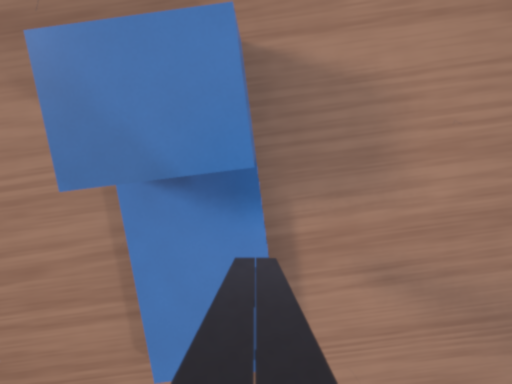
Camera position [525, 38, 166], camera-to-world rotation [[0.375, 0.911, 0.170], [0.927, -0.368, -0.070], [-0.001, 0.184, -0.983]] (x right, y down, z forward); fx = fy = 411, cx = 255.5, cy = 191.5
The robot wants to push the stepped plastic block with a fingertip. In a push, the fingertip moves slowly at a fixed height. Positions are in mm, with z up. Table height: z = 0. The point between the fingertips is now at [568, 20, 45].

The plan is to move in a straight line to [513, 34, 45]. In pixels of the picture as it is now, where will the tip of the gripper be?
[229, 78]

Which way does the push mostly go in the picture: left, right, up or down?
up

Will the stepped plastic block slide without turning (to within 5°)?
No.
